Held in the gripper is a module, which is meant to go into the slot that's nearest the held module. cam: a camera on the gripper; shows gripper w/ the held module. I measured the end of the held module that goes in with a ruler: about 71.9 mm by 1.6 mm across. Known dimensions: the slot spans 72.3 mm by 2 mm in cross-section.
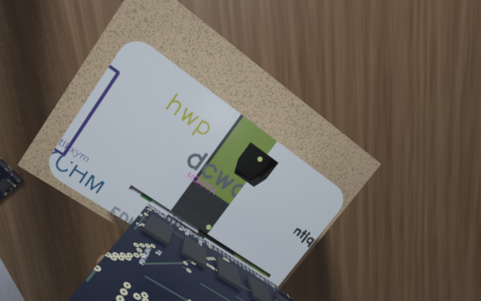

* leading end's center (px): [222, 252]
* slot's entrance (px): [203, 234]
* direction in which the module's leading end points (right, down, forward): [-0.14, -0.06, 0.99]
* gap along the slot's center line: 5.0 mm
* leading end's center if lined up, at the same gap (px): [202, 240]
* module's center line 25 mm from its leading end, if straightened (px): [222, 299]
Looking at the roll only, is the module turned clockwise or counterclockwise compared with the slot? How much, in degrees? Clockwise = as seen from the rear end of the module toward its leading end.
0°
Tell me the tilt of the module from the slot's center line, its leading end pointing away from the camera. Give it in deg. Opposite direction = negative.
+6
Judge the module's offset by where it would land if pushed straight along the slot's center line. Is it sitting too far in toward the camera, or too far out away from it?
Too far out away from it
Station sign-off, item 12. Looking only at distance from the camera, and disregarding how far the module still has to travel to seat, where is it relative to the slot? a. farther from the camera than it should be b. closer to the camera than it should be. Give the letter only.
a
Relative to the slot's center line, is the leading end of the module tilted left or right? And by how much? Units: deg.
left, 4°
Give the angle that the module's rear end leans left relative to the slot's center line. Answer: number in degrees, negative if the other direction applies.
-4
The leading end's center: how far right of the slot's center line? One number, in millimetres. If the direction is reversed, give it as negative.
+8.3
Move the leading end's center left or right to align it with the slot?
left
